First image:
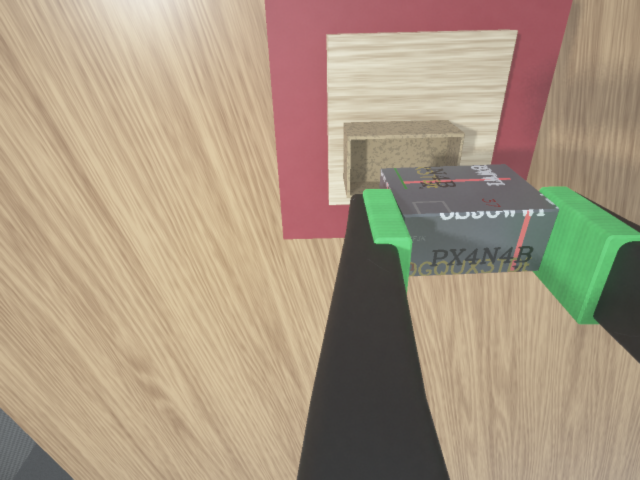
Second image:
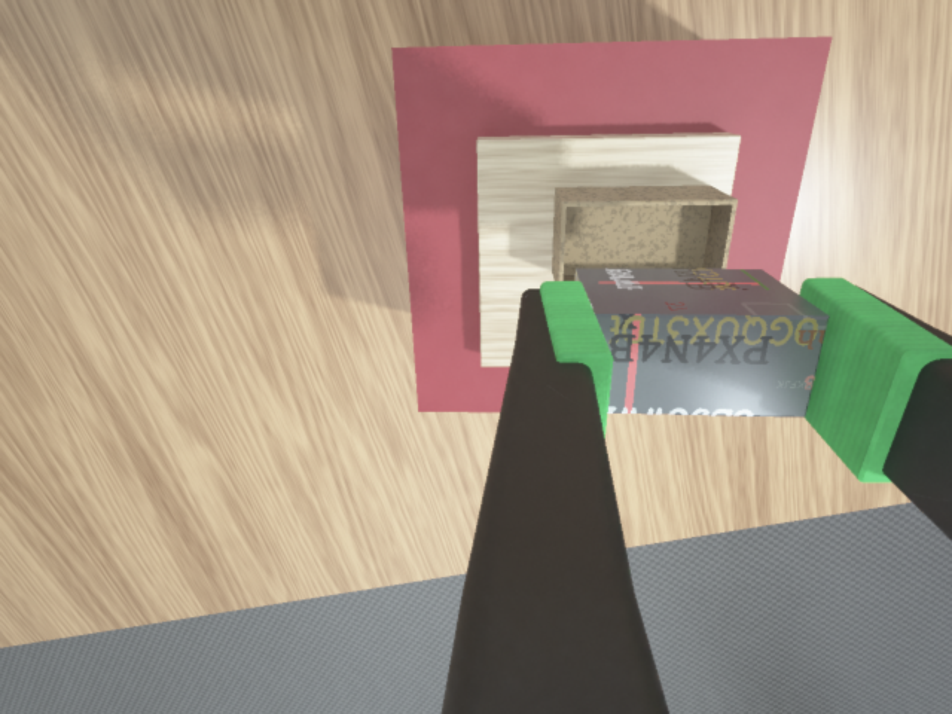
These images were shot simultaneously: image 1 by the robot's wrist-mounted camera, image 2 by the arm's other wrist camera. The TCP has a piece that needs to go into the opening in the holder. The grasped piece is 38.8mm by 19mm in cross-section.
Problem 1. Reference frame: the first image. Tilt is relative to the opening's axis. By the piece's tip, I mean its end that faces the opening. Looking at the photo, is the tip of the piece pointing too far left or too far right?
It's pointing too far left.

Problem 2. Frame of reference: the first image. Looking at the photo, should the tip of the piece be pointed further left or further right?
It should be pointed further right.

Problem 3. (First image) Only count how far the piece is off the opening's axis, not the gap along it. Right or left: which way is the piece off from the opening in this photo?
It's off to the right.

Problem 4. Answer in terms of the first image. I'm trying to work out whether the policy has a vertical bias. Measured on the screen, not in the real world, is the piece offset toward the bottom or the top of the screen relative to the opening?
Top

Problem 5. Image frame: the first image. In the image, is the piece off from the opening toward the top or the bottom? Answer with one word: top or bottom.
top

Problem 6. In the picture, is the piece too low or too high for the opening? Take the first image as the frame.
It's too high in the picture.

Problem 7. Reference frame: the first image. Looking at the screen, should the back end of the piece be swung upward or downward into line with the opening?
upward

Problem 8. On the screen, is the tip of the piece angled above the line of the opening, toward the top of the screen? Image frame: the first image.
Yes
